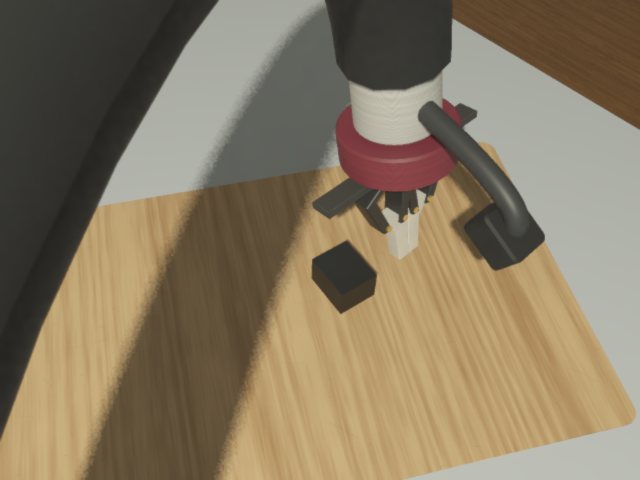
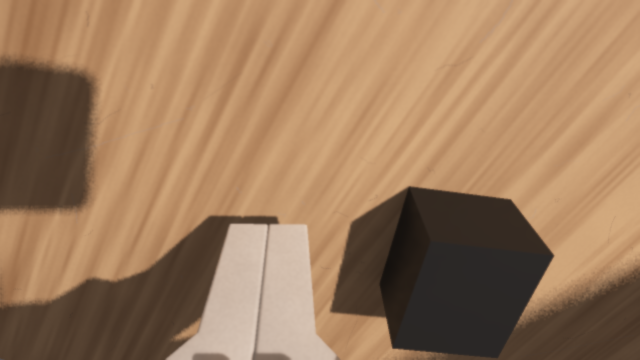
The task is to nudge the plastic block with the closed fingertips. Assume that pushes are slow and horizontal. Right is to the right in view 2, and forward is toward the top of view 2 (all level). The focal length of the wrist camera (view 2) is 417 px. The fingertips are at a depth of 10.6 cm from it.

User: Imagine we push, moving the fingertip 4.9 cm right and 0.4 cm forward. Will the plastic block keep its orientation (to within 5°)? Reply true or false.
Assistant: false

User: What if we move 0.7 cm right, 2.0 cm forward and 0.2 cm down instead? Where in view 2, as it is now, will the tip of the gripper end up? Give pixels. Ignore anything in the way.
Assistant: (293, 167)
